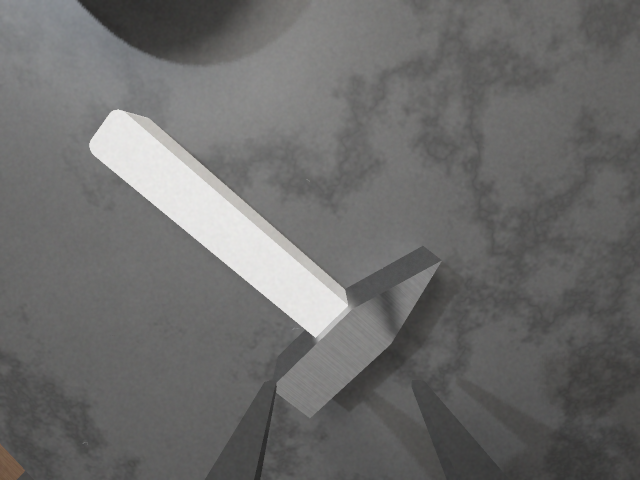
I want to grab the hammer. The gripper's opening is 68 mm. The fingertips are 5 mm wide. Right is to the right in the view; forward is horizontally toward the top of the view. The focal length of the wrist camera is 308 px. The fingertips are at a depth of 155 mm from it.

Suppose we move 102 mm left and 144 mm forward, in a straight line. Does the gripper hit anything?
No
